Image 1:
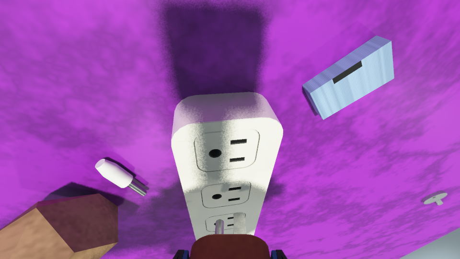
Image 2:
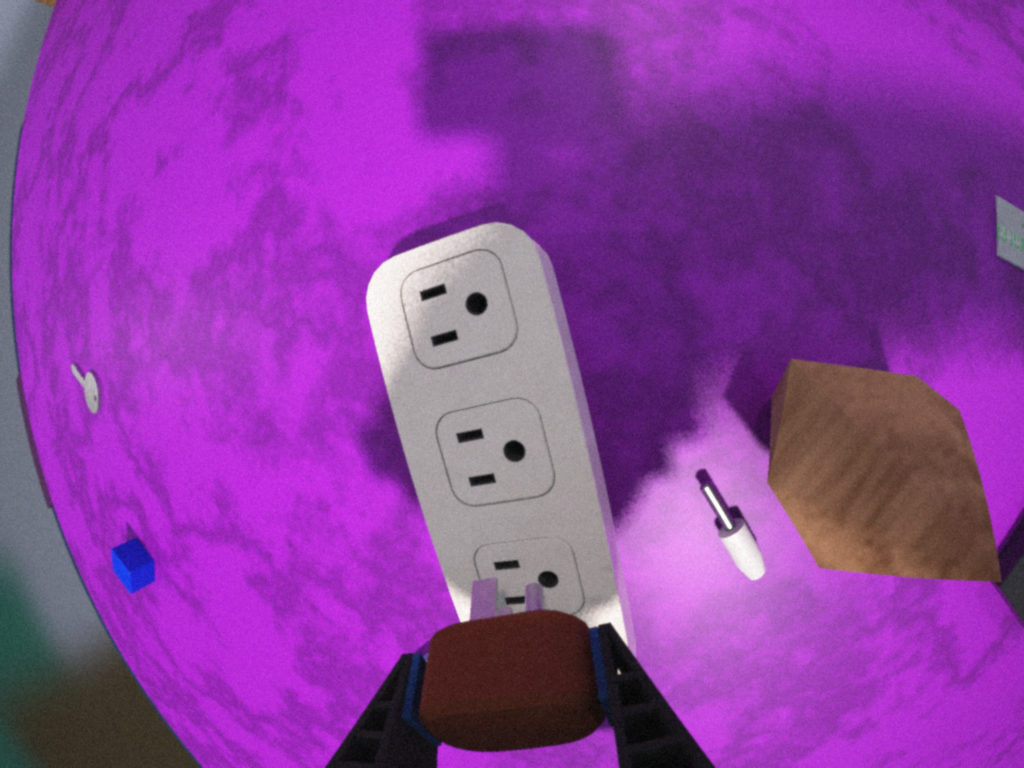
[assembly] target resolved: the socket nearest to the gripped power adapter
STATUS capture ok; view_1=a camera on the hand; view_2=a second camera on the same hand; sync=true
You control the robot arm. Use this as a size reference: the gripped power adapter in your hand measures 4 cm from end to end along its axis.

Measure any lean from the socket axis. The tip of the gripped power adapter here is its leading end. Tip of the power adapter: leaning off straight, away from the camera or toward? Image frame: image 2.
Toward
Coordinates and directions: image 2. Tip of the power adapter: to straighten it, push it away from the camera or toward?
Away
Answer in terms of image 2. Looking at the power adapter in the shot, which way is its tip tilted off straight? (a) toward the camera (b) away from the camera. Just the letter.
a
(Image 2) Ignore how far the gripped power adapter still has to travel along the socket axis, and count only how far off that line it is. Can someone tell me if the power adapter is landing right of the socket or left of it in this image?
It's landing left of it.
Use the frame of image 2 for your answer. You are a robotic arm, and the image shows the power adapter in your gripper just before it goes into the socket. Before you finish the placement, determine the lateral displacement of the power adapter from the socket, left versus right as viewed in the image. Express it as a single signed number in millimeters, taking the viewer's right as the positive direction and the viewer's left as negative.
-3 mm
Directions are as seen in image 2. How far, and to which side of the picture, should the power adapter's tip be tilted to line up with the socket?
18° to the right
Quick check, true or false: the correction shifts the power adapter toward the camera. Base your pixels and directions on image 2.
False
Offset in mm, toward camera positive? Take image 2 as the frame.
4 mm
